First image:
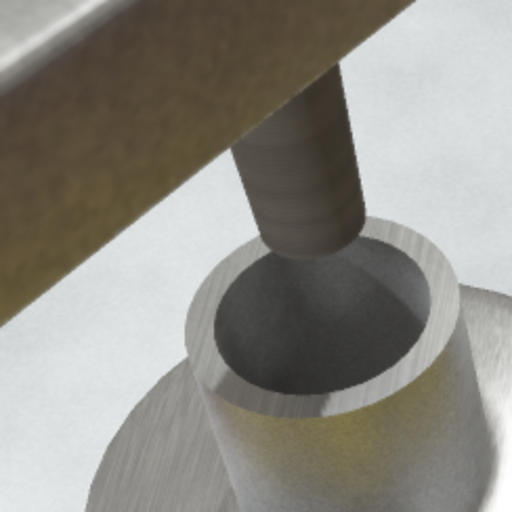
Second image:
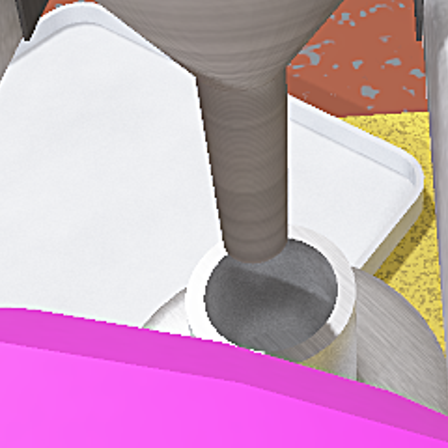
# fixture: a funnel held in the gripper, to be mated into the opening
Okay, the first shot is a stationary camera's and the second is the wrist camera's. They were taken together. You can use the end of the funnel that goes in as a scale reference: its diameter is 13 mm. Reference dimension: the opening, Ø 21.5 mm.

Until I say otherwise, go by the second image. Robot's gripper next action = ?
It's lined up and straight, so guide it straight in.
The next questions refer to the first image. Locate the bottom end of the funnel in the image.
(312, 220)
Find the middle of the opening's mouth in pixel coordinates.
(323, 312)
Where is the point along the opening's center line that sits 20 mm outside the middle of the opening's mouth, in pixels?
(284, 169)
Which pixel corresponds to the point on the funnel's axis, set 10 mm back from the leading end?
(293, 147)
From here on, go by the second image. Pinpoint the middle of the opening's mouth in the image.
(271, 290)
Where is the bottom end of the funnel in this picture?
(255, 236)
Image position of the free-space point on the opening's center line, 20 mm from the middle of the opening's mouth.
(264, 202)
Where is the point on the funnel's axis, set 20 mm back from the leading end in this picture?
(247, 142)
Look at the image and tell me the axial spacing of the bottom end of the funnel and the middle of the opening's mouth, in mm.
9.8 mm
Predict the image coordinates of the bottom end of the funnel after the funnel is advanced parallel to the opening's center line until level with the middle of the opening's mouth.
(259, 277)
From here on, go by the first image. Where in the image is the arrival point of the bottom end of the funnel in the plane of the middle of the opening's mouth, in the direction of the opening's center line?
(330, 288)
